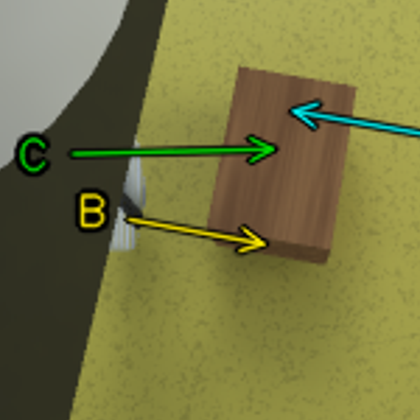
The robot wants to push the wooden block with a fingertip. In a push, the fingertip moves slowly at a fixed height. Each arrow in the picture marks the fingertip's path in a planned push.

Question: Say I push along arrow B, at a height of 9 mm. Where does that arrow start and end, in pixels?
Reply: From [128, 219] to [263, 243]

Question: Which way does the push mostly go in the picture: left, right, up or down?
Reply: right

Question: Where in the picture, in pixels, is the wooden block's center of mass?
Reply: [283, 169]

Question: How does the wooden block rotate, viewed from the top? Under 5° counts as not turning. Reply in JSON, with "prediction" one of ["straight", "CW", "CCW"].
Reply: {"prediction": "CCW"}
